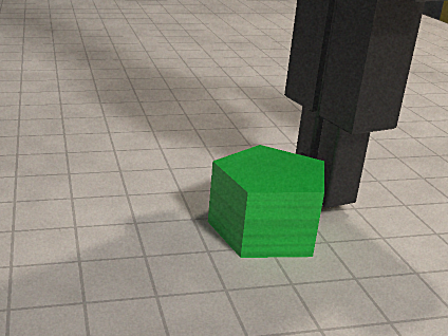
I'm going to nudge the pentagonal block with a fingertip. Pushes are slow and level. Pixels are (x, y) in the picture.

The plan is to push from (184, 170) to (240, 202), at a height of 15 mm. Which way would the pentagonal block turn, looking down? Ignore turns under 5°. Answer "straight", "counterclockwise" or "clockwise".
counterclockwise
